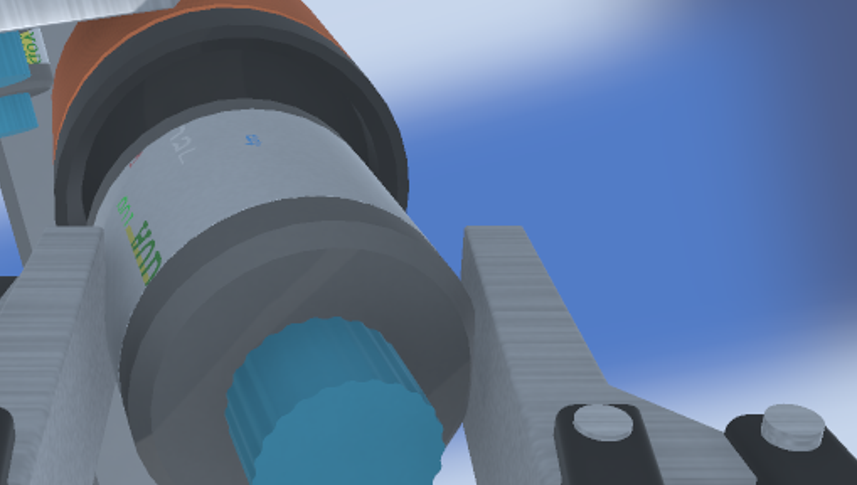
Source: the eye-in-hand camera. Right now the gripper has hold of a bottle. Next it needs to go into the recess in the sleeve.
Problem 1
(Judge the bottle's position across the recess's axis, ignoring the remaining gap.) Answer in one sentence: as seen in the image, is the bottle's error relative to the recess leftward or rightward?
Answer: Its error is leftward.
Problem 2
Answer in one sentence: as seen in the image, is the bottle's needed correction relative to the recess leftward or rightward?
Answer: Its needed correction is rightward.
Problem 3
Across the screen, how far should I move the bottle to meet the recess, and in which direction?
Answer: 2 mm to the right
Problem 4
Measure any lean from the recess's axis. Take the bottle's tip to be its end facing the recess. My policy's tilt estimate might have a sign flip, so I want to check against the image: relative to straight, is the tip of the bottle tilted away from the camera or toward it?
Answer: The tip is tilted toward the camera.
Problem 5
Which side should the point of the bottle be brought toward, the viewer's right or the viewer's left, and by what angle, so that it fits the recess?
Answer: The viewer's right, 4°
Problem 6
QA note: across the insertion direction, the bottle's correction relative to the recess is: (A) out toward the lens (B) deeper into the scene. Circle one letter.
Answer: A
